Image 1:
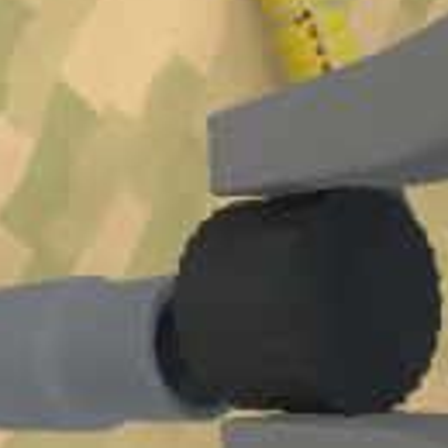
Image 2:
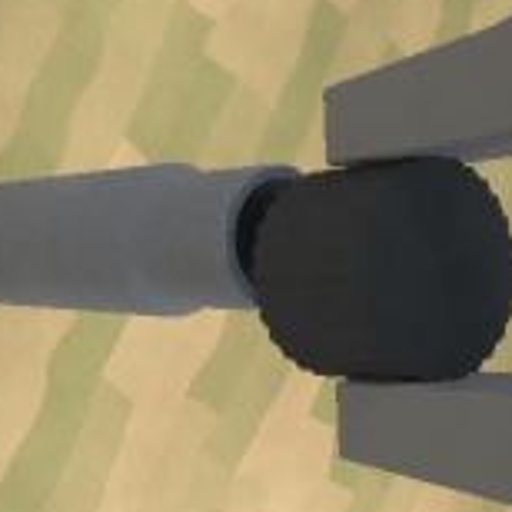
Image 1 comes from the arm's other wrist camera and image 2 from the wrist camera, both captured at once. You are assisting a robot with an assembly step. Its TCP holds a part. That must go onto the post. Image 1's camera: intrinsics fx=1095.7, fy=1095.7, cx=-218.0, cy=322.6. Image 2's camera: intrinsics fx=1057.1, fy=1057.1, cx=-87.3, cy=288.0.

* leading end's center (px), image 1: x=250, y=305
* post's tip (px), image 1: x=201, y=346
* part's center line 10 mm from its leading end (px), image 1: x=325, y=302
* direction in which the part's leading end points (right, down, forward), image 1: [-0.43, 0.02, 0.90]
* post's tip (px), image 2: x=281, y=238
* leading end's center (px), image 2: x=330, y=273
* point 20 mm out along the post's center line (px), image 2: x=419, y=235
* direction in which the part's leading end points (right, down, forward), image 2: [-0.43, 0.02, 0.90]
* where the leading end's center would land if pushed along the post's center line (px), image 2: x=280, y=272
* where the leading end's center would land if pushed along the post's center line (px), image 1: x=199, y=311
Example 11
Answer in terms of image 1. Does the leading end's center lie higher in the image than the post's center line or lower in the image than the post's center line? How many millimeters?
4.4 mm higher
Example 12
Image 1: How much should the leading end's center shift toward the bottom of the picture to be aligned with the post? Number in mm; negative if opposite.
4.4
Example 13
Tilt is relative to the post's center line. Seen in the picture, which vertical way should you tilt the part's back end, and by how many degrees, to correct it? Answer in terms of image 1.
Up, 3°
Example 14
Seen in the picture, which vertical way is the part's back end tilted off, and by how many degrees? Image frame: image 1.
Down, 3°
